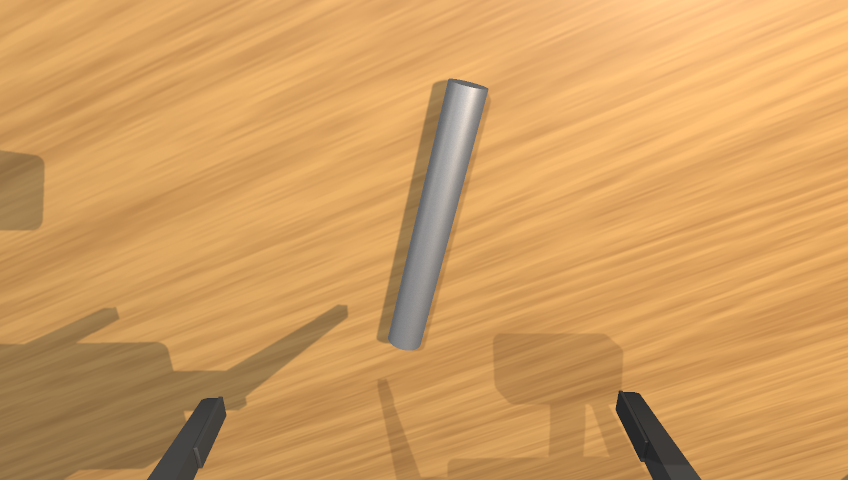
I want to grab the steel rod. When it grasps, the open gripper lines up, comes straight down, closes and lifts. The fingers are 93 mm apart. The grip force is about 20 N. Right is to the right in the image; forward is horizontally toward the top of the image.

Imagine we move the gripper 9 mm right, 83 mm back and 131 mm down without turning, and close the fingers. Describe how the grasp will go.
The fingers miss it, and close on air.
